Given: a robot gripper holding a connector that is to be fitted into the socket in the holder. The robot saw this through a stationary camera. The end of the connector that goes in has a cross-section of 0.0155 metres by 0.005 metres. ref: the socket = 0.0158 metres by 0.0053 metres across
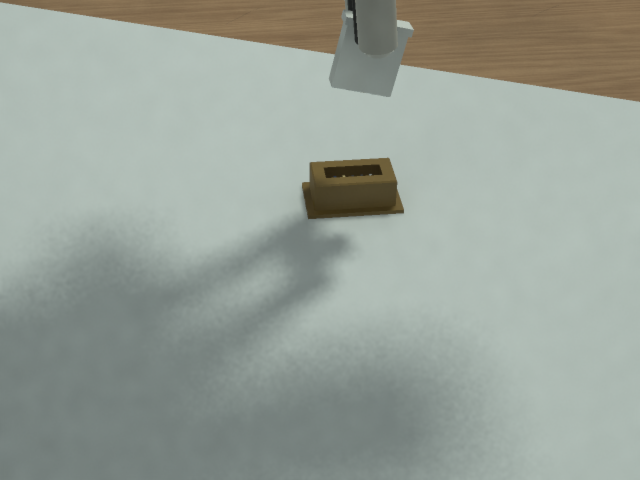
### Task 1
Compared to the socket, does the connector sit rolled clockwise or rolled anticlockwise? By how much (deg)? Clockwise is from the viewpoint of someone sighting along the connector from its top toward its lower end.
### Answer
0°

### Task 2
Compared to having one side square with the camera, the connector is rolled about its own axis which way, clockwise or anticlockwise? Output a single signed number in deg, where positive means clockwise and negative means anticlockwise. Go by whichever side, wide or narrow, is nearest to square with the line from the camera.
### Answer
-16

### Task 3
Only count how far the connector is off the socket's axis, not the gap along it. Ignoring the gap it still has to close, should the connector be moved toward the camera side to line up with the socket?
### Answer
No

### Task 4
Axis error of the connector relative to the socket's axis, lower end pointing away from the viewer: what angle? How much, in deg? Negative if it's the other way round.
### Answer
-7

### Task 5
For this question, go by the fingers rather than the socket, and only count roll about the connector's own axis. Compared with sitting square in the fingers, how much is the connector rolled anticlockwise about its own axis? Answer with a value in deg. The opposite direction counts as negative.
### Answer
-1

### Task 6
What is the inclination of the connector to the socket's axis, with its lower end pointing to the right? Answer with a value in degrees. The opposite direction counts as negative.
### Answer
-12

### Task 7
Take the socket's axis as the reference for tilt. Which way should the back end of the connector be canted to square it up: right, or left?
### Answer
It should be canted left.

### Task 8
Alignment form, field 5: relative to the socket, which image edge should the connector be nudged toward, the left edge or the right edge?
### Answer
Left edge

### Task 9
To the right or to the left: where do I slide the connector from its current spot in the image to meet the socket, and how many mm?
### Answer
To the left, 0.7 mm

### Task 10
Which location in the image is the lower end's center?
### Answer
[359, 88]

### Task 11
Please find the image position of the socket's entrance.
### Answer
[352, 171]

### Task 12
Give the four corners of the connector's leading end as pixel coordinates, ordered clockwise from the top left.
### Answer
[328, 79], [386, 89], [390, 97], [331, 87]

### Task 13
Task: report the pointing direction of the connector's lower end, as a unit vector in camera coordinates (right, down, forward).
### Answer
[-0.23, 0.83, 0.50]

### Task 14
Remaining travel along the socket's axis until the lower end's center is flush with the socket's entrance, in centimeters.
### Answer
2.89 cm

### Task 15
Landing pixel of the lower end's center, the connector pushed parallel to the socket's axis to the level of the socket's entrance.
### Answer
[355, 183]

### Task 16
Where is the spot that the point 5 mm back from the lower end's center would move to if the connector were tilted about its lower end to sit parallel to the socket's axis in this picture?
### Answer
[360, 70]
